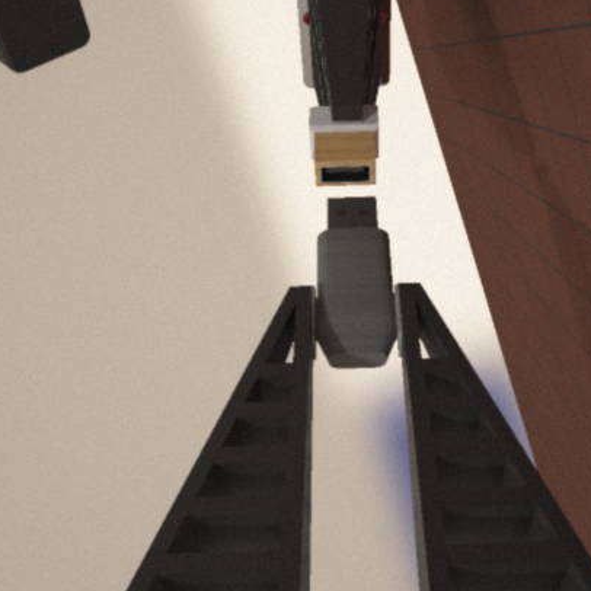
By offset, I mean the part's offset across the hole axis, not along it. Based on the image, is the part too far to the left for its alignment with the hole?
No

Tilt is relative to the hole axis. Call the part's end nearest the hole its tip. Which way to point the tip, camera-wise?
Away from the camera.
